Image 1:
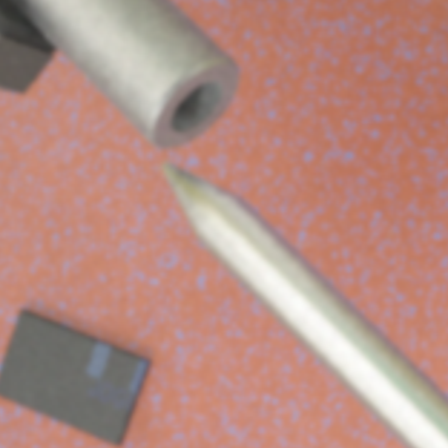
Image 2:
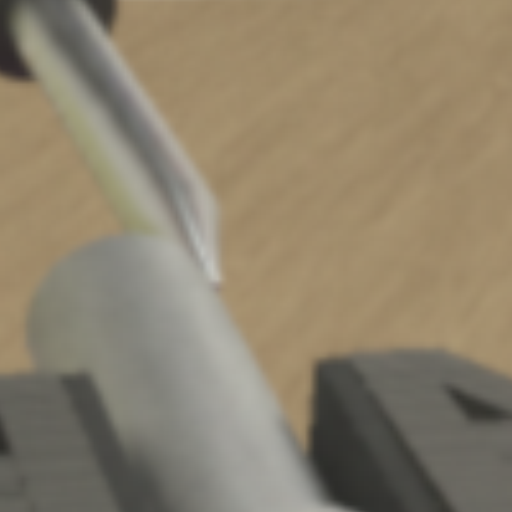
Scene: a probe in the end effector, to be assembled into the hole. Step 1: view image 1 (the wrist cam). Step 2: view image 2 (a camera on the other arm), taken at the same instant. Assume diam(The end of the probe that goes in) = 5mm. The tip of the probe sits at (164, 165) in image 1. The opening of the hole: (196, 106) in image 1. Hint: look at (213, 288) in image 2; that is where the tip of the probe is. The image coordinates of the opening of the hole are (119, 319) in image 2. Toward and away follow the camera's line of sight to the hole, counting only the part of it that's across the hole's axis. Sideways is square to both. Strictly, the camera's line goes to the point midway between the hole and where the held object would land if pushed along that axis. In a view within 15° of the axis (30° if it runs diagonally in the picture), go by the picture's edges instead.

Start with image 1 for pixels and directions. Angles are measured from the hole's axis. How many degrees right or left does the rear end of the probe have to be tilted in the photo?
2° left.
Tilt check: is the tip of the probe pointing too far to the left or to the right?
left
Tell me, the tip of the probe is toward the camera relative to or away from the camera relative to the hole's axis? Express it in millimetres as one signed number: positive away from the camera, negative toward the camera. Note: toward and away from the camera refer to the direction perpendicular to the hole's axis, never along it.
0
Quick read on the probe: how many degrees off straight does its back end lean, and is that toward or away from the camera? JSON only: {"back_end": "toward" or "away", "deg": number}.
{"back_end": "toward", "deg": 2}
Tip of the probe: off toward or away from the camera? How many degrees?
Away, 2°
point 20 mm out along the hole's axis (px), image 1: (356, 268)
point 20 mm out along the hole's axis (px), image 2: (47, 167)
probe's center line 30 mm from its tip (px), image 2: (80, 72)
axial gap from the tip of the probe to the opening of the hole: 2 mm
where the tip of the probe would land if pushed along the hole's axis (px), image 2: (221, 301)
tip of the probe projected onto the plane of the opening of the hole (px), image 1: (153, 152)
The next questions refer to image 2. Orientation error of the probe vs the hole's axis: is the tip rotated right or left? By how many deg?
right, 1°
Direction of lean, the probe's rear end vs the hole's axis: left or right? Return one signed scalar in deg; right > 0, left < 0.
-1
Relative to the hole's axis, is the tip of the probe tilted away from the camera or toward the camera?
away
